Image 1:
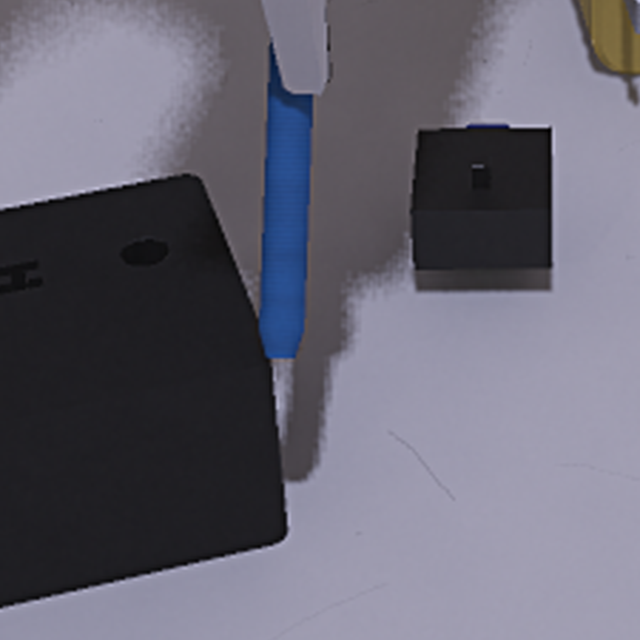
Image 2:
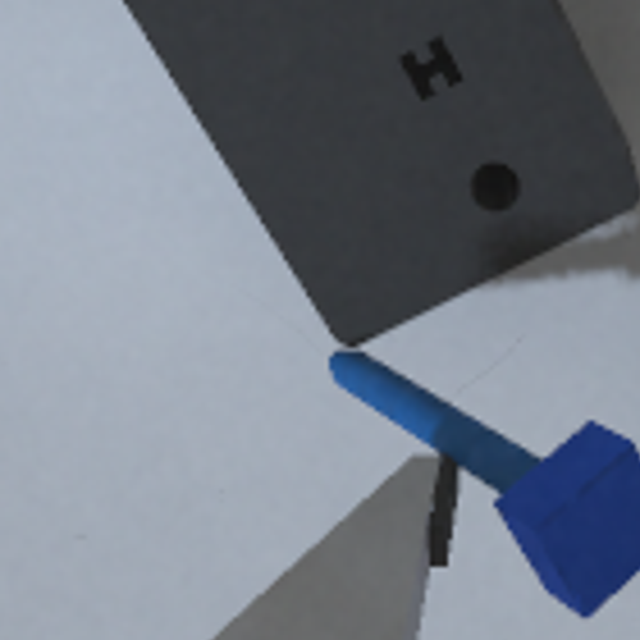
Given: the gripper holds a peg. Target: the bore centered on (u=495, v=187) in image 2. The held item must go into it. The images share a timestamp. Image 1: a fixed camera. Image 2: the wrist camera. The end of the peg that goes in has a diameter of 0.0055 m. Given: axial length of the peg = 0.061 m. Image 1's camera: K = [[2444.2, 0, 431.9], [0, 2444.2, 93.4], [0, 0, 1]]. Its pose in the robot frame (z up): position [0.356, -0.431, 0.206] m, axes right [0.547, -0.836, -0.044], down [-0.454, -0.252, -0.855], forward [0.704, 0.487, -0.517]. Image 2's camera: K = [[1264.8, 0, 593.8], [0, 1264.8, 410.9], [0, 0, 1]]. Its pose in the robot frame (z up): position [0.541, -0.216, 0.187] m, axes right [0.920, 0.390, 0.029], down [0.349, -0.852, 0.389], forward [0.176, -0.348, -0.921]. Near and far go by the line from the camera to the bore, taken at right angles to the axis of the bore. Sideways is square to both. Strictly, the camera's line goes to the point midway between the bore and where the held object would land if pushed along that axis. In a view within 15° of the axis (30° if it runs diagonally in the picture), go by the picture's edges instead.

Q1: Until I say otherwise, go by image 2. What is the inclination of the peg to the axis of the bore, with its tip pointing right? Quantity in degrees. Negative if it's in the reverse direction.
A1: -30
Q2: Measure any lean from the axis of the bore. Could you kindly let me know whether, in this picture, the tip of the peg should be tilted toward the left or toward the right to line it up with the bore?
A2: The tip should be tilted toward the right.
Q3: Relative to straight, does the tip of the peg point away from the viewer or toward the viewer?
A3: away
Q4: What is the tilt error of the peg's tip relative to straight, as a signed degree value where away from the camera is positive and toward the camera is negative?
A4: +15°
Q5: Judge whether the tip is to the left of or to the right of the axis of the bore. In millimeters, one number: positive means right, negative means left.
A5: -11
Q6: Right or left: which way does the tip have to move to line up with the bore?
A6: right
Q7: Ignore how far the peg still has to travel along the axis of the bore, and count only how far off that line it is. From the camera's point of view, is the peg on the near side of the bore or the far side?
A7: The far side.
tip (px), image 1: [280, 357]
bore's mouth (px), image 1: [144, 251]
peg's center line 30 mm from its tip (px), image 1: [290, 106]
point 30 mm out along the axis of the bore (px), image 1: [119, 50]
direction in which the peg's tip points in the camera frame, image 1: [-0.04, 1.00, -0.03]
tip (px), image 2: [341, 362]
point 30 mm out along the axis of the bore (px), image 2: [483, 252]
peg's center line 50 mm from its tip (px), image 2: [546, 492]
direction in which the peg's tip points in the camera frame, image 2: [-0.57, -0.30, 0.76]
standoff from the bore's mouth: 1 mm
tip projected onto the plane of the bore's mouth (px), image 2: [342, 359]
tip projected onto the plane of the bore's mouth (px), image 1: [281, 364]
